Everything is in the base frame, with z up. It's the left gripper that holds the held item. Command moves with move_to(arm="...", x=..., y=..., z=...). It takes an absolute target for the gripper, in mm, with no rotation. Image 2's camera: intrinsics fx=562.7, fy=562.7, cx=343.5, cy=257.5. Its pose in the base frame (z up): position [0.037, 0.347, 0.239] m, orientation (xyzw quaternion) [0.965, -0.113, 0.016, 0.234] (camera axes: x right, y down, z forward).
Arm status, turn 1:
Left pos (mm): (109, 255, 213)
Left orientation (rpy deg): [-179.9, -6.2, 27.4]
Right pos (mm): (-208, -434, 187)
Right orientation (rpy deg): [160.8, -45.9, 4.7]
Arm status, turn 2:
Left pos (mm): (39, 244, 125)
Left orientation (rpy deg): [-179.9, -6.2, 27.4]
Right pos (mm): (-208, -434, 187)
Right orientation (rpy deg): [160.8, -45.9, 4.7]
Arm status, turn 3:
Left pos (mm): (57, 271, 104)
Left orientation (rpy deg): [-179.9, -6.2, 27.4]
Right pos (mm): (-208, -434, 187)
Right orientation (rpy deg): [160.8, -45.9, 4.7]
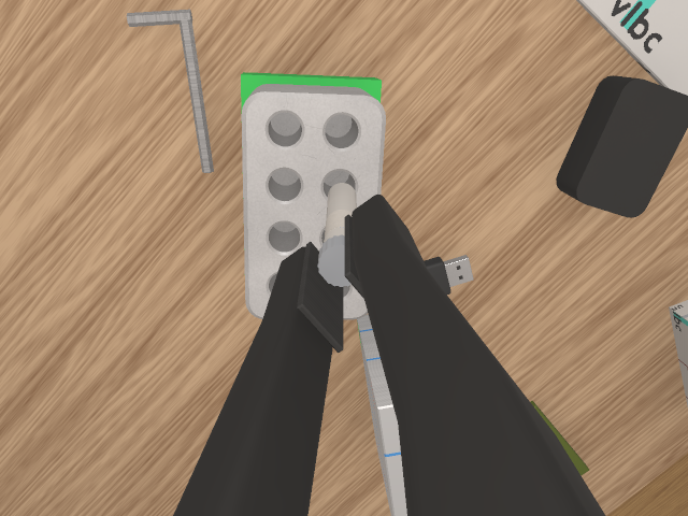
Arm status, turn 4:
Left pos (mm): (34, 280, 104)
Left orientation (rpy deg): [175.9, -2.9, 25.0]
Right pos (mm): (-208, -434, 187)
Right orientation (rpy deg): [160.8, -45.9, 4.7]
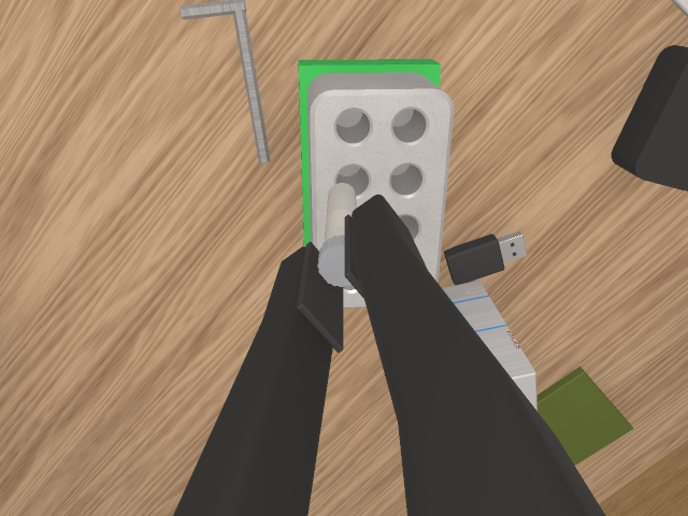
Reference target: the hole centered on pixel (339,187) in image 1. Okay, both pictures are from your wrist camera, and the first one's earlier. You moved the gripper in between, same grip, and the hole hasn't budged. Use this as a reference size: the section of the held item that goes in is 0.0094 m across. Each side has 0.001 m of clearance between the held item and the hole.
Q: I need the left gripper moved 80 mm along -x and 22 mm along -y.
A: move_to(arm="left", x=-46, y=258, z=104)

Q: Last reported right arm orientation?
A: [160.8, -45.9, 4.7]
